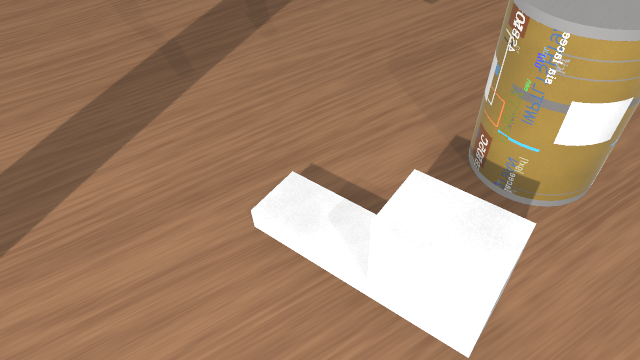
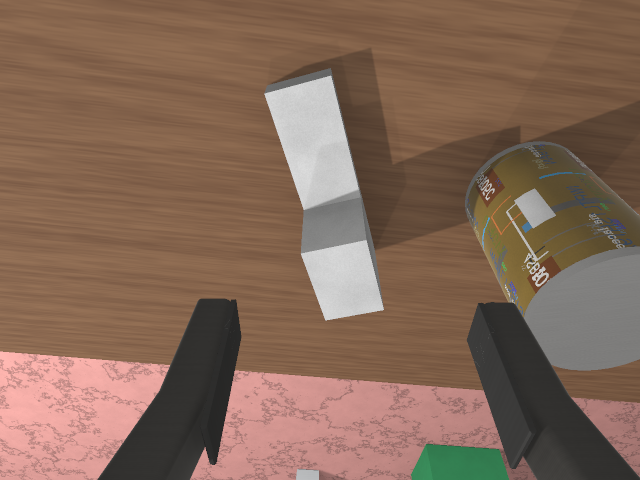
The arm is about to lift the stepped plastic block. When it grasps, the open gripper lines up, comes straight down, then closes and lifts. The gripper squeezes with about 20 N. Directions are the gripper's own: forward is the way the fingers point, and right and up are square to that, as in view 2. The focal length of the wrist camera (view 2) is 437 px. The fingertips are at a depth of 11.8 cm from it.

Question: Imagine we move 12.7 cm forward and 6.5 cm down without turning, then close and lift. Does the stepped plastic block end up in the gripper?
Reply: Yes
